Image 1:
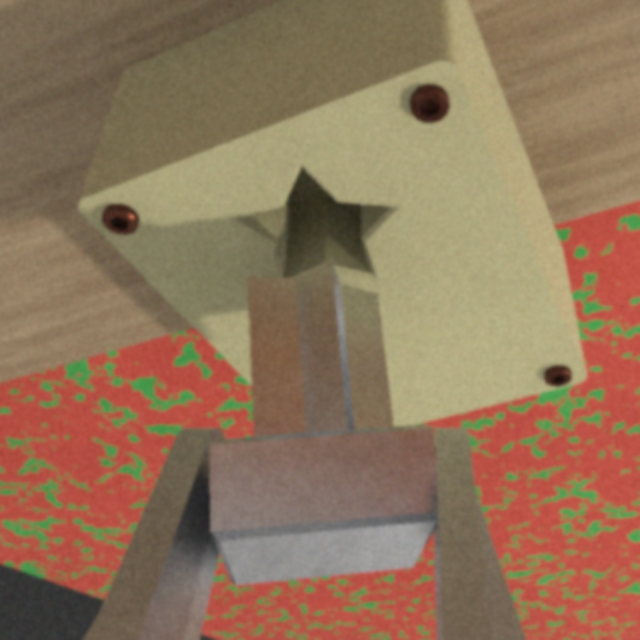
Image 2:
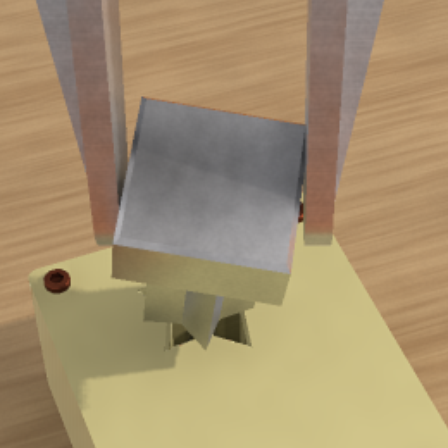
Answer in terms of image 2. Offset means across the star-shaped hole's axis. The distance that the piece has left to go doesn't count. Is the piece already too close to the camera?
Yes

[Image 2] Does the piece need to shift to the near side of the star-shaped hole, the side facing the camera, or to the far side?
far

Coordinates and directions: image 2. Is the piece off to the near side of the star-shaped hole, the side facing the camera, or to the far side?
near

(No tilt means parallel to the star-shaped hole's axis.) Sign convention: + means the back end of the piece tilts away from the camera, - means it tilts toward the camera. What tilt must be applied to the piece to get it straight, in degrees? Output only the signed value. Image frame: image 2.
+13

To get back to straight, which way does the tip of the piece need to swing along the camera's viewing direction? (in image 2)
Toward the camera

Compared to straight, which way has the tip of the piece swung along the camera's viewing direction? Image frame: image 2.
Away from the camera

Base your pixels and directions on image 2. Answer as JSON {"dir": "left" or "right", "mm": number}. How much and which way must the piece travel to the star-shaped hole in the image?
{"dir": "right", "mm": 1.9}

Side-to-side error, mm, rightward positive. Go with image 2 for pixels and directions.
-1.9 mm

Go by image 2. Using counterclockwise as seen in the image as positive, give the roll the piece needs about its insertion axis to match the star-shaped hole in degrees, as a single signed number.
29

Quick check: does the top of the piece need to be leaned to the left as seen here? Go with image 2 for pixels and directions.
Yes.

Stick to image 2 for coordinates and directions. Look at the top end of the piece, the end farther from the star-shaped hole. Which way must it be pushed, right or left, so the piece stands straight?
Left

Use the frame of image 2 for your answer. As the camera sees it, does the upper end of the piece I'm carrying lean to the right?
Yes
